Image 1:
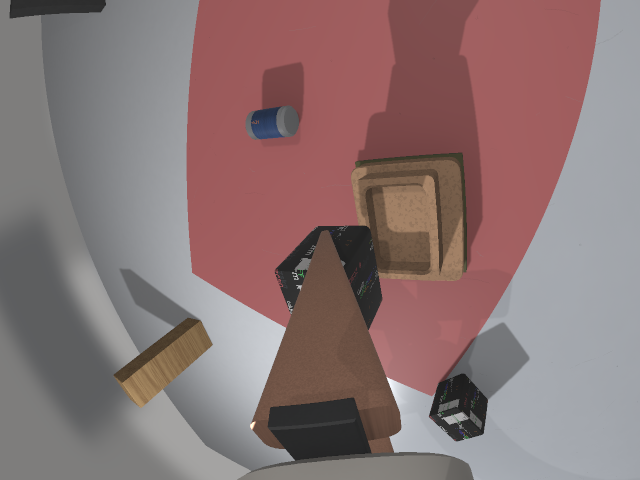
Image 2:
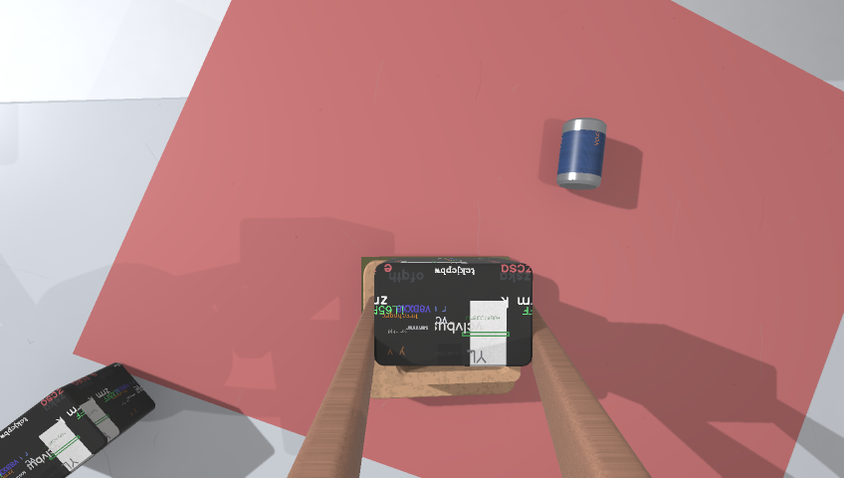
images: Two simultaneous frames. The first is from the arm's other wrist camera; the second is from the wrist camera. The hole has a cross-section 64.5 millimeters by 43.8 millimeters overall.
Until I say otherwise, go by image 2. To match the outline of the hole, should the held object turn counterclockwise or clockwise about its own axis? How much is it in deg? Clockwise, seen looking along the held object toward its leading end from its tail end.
0°
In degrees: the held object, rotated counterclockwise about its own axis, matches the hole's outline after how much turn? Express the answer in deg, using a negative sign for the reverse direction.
0
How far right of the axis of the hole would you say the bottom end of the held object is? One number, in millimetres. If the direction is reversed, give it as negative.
-10.7
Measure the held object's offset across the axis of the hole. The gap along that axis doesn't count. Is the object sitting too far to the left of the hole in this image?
Yes
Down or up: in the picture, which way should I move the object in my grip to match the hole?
down
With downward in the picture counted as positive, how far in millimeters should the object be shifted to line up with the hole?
+25.7 mm
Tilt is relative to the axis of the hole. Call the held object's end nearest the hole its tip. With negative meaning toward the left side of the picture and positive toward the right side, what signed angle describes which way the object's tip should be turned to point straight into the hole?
-7°
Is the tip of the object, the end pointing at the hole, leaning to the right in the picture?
Yes
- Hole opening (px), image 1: (398, 231)
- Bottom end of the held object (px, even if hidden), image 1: (349, 265)
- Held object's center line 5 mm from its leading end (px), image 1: (347, 269)
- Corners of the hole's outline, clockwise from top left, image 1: (363, 188), (424, 185), (430, 272), (374, 270)
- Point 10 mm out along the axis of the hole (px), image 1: (394, 236)
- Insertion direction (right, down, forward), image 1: [0.46, -0.39, 0.80]
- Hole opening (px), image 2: (455, 334)
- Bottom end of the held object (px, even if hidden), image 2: (446, 297)
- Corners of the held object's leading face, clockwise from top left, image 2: (388, 259), (505, 260), (504, 334), (388, 334)
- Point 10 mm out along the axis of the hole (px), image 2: (458, 338)
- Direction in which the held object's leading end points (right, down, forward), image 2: [0.00, -0.01, 1.00]
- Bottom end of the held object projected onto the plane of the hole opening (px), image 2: (436, 289)
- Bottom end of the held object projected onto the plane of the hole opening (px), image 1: (366, 244)
